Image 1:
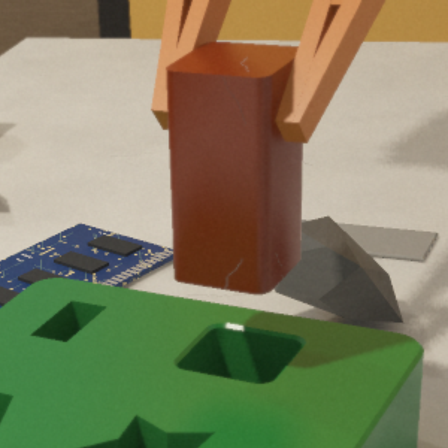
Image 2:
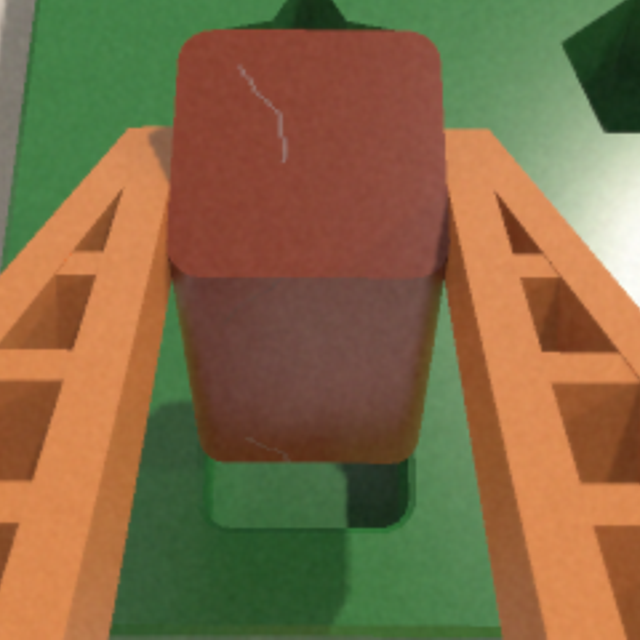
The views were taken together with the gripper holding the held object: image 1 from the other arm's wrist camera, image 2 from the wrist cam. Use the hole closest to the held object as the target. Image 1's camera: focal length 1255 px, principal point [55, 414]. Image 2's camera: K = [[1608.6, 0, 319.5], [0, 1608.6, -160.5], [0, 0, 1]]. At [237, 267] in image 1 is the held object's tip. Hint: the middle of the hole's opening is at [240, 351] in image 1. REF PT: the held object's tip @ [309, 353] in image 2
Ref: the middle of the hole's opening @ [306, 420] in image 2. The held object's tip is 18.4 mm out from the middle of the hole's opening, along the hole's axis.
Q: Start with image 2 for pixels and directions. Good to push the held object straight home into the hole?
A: Yes. It's lined up and straight, so push it straight in.
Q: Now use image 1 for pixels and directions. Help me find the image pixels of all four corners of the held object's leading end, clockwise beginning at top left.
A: [169, 280], [211, 241], [304, 255], [266, 296]
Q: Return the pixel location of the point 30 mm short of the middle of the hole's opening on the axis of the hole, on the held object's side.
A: [238, 211]
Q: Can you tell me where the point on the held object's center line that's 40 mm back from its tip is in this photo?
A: [235, 60]
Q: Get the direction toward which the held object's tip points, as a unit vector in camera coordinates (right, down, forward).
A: [0.08, 0.86, 0.51]
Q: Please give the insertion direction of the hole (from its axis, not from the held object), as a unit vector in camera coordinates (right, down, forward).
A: [0.08, 0.86, 0.50]
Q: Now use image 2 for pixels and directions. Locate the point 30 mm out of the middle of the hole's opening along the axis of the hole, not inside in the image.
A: [307, 305]
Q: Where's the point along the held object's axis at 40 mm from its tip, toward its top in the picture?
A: [308, 150]
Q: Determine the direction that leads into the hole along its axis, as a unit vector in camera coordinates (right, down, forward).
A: [-0.01, 0.61, 0.79]
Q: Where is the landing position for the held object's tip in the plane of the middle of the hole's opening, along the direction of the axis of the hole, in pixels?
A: [308, 419]
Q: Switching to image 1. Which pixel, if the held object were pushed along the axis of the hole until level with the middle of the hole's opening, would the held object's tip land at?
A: [238, 352]
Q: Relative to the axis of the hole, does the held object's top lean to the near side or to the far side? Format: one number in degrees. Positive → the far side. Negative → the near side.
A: -0.4
